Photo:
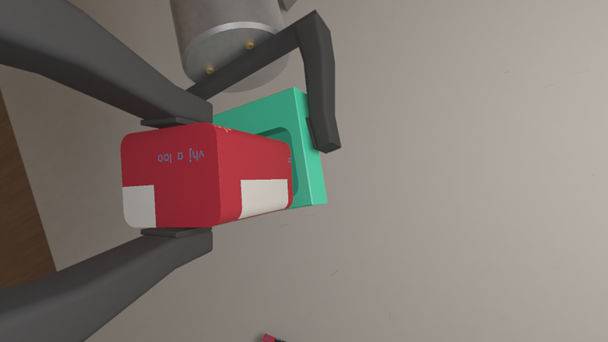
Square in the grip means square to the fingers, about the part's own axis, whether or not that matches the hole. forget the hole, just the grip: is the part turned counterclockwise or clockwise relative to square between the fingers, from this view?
counterclockwise
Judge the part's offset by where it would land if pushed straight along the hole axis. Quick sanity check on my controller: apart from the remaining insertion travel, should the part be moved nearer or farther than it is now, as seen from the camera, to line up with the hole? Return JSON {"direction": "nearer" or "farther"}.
{"direction": "farther"}
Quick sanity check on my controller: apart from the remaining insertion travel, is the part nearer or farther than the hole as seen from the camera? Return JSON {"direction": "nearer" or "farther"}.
{"direction": "nearer"}
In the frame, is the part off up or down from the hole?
down
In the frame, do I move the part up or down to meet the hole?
up
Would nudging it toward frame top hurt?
No
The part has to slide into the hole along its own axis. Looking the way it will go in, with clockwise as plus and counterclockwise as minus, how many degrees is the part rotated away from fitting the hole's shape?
+7.1°
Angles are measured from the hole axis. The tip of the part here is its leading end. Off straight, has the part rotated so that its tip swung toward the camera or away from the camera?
Away from the camera
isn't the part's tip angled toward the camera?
no
